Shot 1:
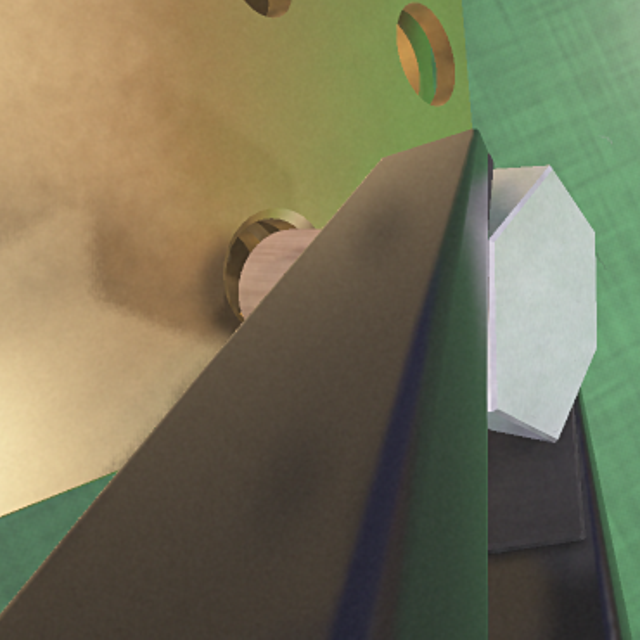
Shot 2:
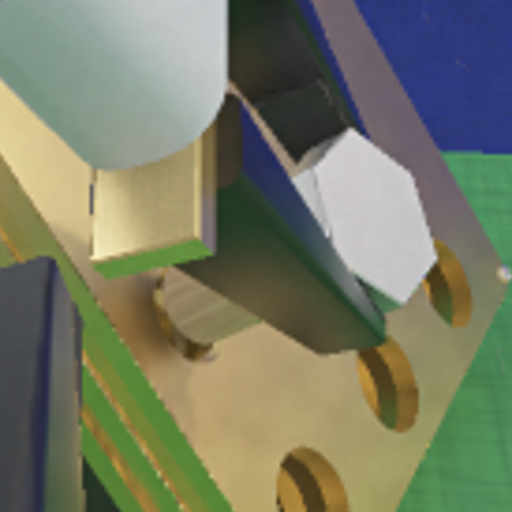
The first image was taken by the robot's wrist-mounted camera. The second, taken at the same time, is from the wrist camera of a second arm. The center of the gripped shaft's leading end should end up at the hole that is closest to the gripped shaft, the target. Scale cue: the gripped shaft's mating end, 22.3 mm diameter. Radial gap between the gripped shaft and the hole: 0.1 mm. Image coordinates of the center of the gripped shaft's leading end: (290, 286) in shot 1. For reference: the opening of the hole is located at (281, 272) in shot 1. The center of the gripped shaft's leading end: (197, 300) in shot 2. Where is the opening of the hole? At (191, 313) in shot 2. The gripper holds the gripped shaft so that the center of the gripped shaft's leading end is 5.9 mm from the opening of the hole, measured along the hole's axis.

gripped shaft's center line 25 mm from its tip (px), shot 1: (389, 293)
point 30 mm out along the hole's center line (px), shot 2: (285, 274)
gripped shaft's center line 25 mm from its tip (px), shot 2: (270, 266)
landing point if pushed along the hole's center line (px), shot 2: (179, 308)
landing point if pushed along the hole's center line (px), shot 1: (269, 287)
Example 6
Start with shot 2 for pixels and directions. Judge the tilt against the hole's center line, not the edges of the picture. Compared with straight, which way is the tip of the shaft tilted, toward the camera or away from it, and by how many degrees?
Away from the camera, 5°
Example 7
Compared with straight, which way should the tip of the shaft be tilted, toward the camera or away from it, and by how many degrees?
Toward the camera, 5°
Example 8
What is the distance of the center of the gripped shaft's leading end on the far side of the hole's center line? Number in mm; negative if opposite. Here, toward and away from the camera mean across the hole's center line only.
-4
